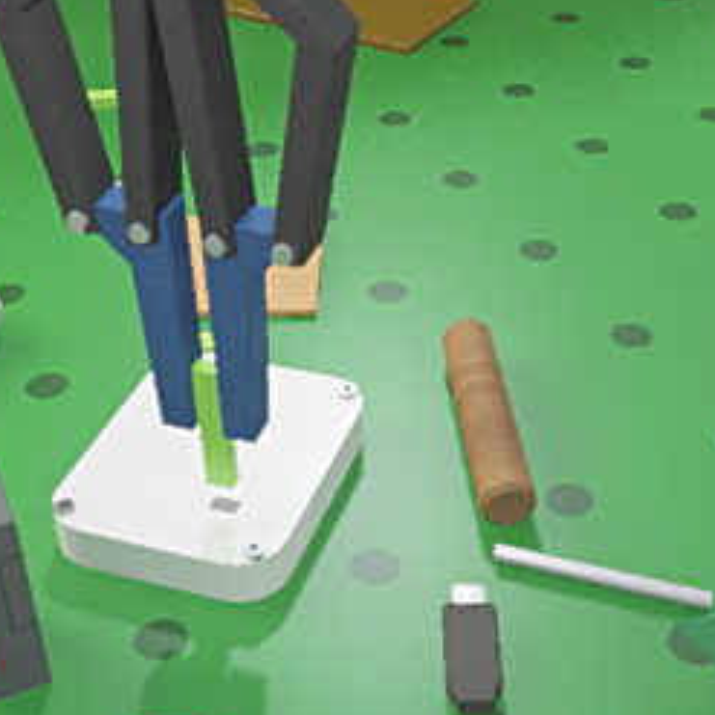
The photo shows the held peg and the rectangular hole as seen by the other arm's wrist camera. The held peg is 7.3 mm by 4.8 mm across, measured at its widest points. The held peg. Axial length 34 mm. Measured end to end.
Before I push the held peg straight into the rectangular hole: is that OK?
Yes. It's lined up and straight, so push it straight in.

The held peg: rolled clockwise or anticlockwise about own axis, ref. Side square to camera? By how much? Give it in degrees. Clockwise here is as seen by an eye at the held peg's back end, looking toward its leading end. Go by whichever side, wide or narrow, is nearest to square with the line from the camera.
Can't tell exactly from this view: probably between 49 degrees clockwise and 14 degrees clockwise. I'd look again from closer, or from another side.

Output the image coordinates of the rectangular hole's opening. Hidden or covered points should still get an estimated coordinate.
(225, 504)

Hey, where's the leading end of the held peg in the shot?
(222, 481)

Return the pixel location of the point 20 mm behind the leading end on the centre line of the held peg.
(215, 416)

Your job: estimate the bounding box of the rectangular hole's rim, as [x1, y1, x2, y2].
[206, 494, 244, 515]

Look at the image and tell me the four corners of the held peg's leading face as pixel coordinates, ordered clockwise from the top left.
(213, 472), (240, 478), (232, 490), (205, 484)

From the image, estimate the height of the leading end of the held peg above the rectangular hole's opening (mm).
7.5

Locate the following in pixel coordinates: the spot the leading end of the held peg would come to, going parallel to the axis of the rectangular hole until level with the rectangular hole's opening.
(225, 504)

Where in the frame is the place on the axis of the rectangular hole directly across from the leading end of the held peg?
(222, 481)

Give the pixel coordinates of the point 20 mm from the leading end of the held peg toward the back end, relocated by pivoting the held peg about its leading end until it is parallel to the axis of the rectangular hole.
(215, 416)

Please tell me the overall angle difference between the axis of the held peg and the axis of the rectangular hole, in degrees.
0
